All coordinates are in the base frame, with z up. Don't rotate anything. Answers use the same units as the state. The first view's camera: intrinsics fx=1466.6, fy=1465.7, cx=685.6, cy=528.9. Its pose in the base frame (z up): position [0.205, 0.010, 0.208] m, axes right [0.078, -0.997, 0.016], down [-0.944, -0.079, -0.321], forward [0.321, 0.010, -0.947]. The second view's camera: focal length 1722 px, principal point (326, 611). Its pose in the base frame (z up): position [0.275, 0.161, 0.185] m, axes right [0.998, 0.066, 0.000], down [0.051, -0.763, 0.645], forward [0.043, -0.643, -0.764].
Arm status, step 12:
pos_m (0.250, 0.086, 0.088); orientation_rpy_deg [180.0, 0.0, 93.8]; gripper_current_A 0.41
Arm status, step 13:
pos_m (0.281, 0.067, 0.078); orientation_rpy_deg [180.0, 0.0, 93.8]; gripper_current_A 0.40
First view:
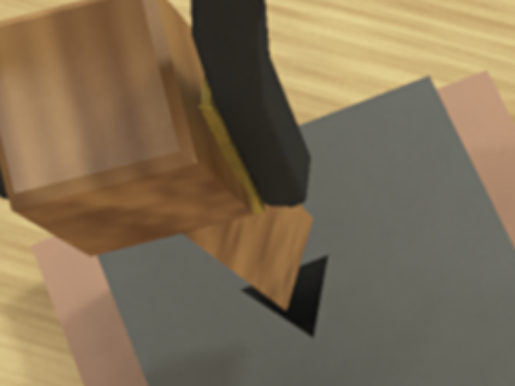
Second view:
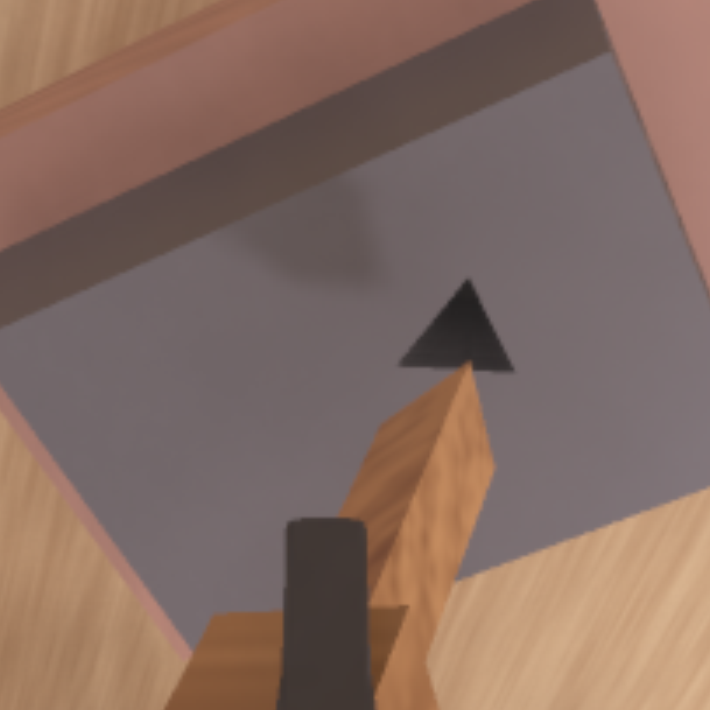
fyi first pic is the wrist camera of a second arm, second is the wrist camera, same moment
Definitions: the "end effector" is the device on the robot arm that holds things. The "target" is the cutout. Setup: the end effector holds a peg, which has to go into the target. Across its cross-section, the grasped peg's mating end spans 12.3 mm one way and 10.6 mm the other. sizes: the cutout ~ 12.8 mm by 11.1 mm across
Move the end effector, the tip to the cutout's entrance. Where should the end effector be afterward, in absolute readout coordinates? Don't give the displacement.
(0.283, 0.068, 0.065)
